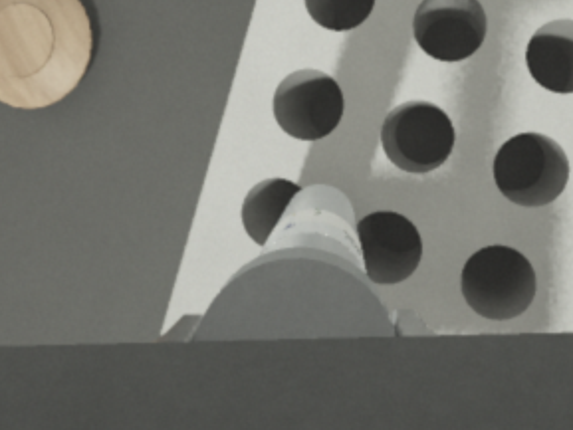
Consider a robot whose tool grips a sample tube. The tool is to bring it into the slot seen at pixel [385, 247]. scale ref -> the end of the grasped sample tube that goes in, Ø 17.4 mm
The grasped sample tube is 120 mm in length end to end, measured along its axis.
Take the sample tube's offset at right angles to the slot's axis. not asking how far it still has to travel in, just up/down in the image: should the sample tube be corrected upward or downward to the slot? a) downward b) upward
a

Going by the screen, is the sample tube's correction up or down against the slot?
The correction is down on the screen.

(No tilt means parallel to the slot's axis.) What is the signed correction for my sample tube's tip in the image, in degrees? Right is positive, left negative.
9°

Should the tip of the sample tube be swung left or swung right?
It should be swung right.

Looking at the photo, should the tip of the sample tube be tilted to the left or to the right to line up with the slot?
To the right.

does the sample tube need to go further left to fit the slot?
no

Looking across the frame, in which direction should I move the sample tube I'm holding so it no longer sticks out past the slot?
To the right.

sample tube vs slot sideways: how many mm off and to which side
16 mm, left
